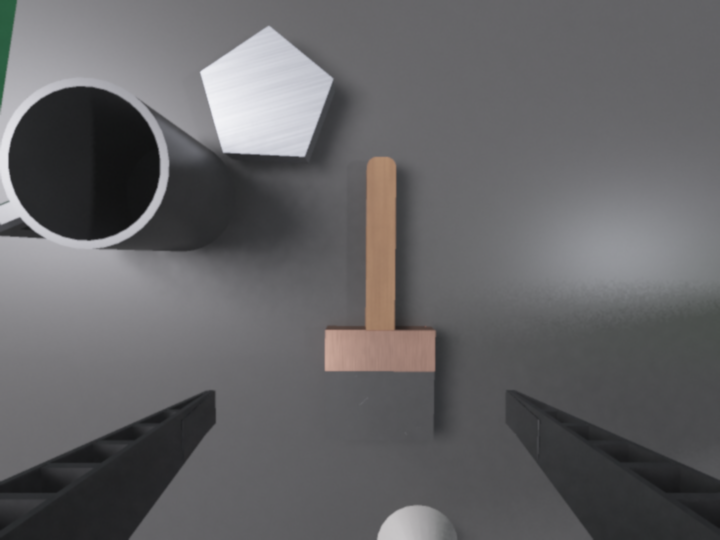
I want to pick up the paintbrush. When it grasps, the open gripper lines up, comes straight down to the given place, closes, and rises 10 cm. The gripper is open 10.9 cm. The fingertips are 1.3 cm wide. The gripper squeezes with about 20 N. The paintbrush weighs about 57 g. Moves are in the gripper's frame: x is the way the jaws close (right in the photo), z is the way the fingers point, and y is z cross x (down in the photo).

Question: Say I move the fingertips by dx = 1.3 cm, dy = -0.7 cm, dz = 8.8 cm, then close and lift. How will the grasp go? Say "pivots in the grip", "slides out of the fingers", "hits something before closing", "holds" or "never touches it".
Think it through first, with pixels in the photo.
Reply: Open fingertips: [295, 333] and [465, 332]
Their height above the table: 0.8 cm
Way in: clear.
The fingers overlap it by 0.5 cm from their tips.
Width at the pads: 6.8 cm
Once gripped, the pads press on it head-on.
Weight: about 57 g
Center of mass: [379, 337], 0.3 cm horizontally from the middle of where it's gripped
The pads can hold that.
Answer: holds
